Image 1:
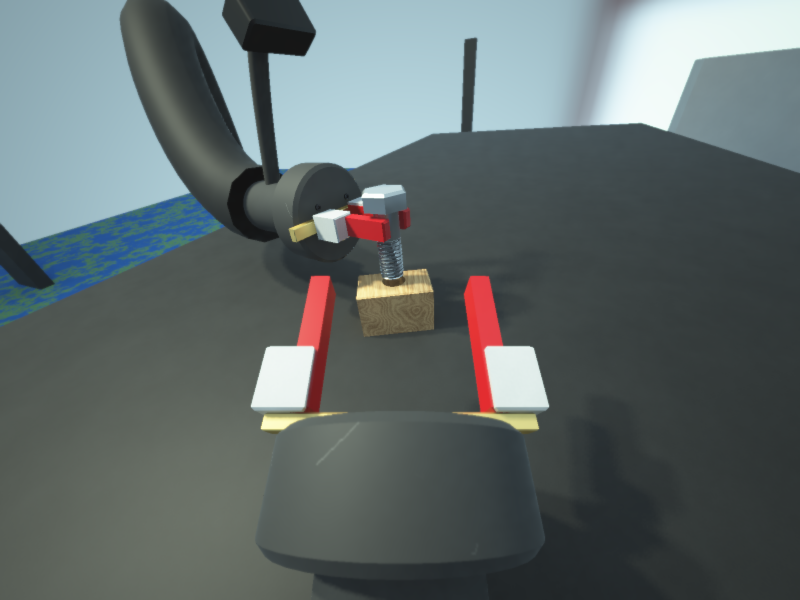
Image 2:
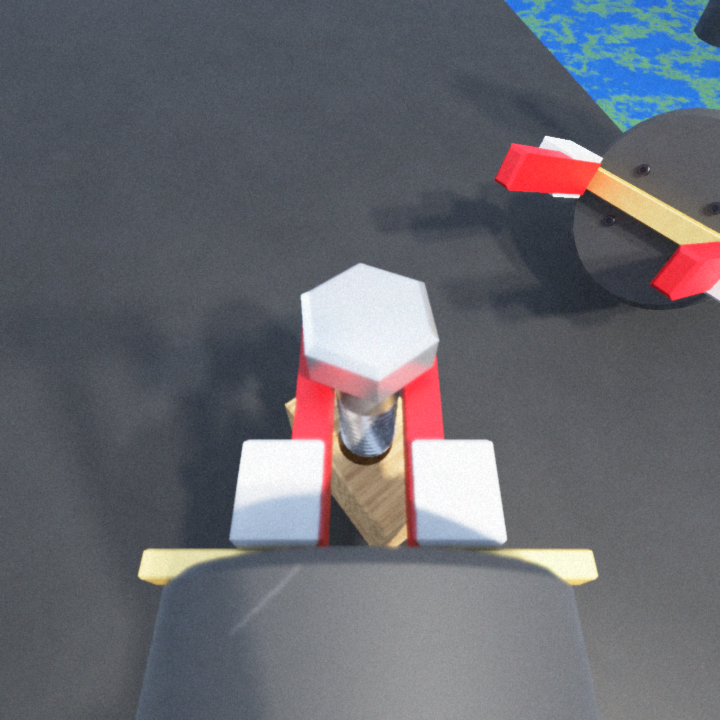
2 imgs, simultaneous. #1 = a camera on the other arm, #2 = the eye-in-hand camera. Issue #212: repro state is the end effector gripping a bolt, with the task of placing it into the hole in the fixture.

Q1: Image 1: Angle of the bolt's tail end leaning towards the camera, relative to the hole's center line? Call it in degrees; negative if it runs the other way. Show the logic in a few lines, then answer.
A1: If it were straight, the bolt would be seen about 60° from end-on
It's seen about 62° from end-on
Its tail end leans 62 - 60 = 2° further from the camera, so its tip points nearer to the camera
Final answer: -2
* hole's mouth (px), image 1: (393, 280)
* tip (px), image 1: (392, 274)
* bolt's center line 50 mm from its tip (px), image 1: (386, 217)
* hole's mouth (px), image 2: (365, 439)
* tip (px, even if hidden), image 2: (367, 432)
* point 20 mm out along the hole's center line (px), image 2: (366, 415)
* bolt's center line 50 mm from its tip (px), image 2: (367, 358)
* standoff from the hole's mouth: 6.2 mm
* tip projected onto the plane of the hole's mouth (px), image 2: (367, 439)
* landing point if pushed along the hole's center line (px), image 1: (393, 280)

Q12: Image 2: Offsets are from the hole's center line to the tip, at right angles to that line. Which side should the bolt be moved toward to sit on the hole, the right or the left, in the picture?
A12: left

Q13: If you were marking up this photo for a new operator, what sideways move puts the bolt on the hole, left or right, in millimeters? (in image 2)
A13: Left, 0.8 mm
